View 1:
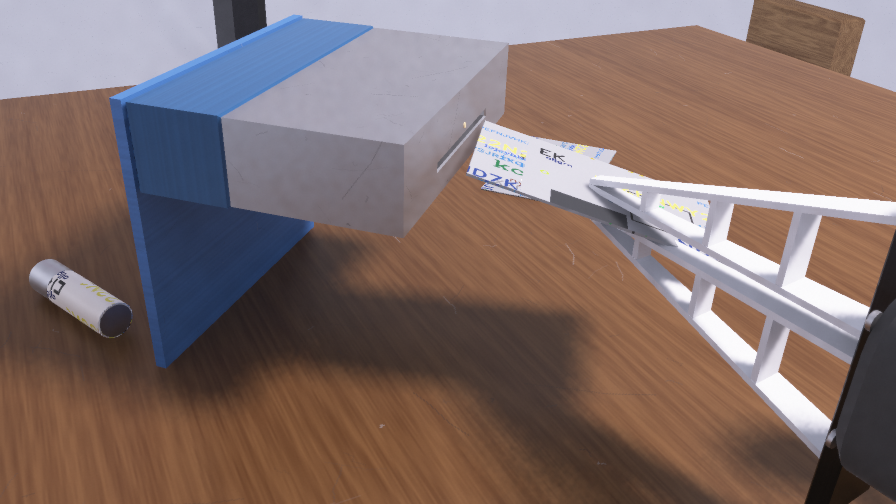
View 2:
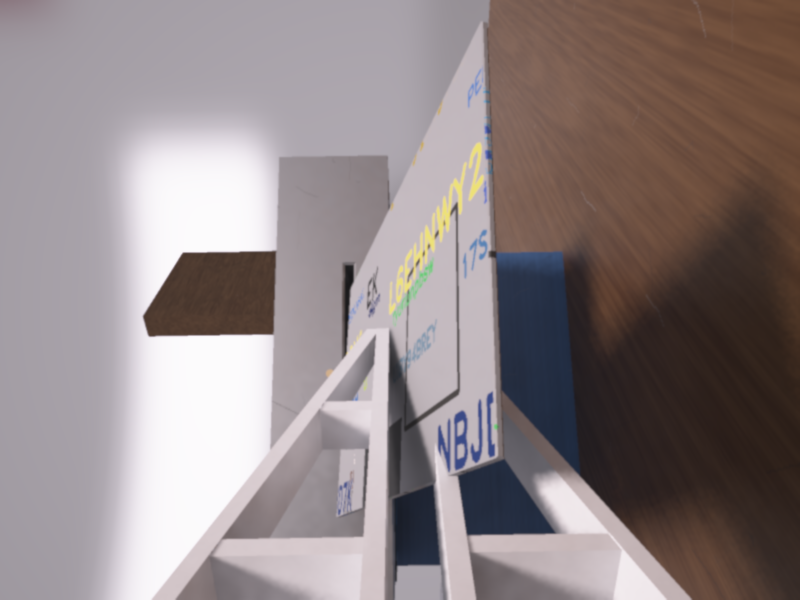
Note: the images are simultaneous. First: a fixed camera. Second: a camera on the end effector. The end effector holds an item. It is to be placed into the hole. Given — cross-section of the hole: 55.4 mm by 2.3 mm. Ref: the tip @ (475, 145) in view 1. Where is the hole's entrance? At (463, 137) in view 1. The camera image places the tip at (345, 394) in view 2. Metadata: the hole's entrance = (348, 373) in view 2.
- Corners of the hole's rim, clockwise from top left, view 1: (485, 109), (485, 115), (437, 170), (437, 163)
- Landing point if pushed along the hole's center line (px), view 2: (348, 396)
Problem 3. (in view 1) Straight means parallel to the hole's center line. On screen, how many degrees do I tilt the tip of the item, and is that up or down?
11°, down
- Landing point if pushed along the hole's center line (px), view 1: (458, 142)
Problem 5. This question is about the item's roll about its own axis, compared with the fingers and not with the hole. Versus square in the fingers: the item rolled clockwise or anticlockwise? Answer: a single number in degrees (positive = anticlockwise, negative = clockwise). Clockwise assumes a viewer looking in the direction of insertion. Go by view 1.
-2
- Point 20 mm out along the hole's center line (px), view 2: (341, 361)
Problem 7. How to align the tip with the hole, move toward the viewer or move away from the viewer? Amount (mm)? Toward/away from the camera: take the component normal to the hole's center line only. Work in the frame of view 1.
Away, 5.4 mm
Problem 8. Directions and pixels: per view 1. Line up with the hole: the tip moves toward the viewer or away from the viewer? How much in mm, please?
Away, 5.4 mm
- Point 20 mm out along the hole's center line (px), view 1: (520, 146)
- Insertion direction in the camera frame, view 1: [-0.95, -0.18, 0.26]
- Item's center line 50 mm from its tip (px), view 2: (403, 320)
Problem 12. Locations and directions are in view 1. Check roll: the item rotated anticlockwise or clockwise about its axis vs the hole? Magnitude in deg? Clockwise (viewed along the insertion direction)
Clockwise, 4°
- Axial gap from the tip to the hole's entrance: 6.1 mm
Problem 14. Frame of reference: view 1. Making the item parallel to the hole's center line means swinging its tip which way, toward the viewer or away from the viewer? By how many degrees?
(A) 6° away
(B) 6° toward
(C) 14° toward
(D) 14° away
D
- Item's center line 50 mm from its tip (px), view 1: (616, 194)
